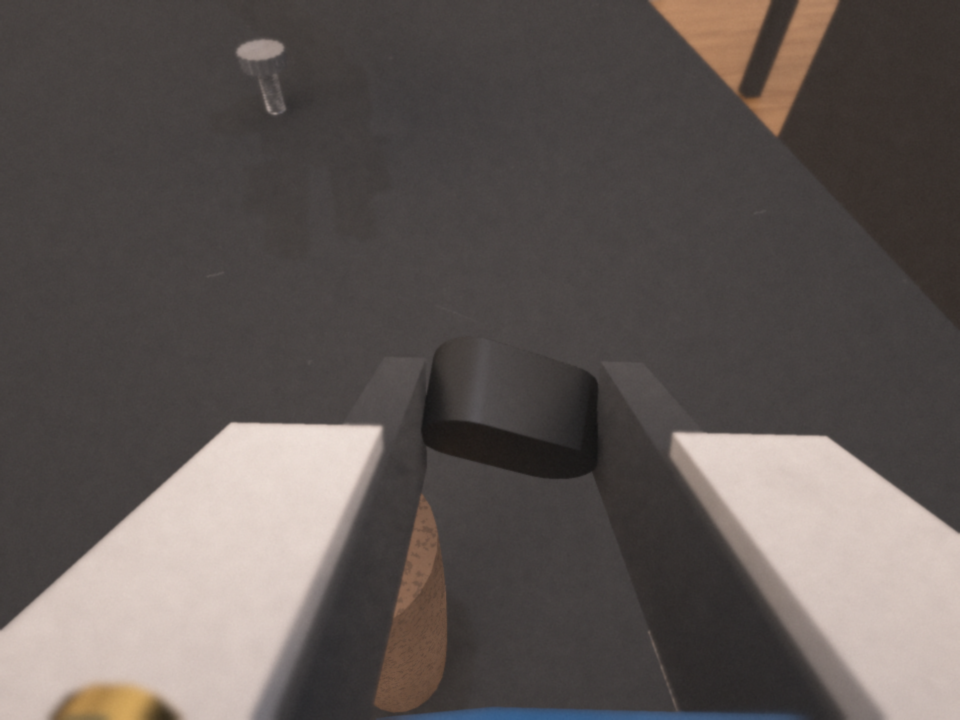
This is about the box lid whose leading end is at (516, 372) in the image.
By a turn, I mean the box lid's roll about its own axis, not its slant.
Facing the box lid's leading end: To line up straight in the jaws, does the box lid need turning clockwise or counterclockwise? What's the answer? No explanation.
Clockwise
